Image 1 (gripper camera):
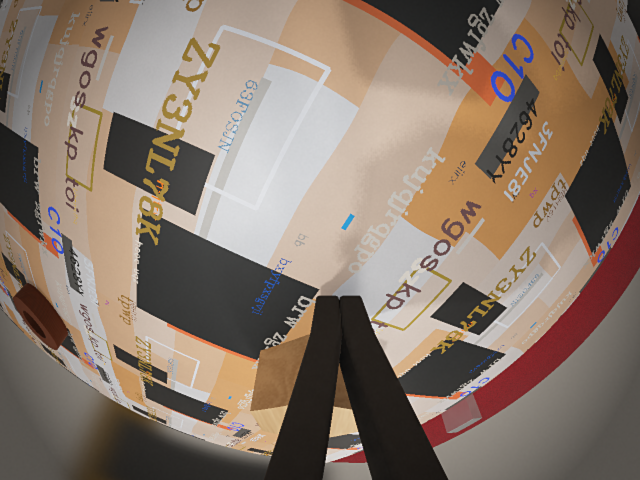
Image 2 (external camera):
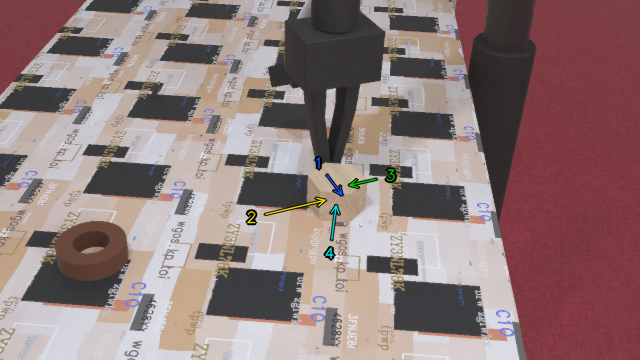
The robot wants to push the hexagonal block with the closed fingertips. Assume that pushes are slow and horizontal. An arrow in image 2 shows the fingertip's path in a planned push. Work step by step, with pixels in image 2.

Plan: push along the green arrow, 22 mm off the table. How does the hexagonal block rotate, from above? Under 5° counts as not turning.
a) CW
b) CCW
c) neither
Center of mass: (336, 192)
Path: (376, 179) to (349, 185)
The line of the push goes through the center of mass.
That leaves almost no lever to turn it.
Answer: c
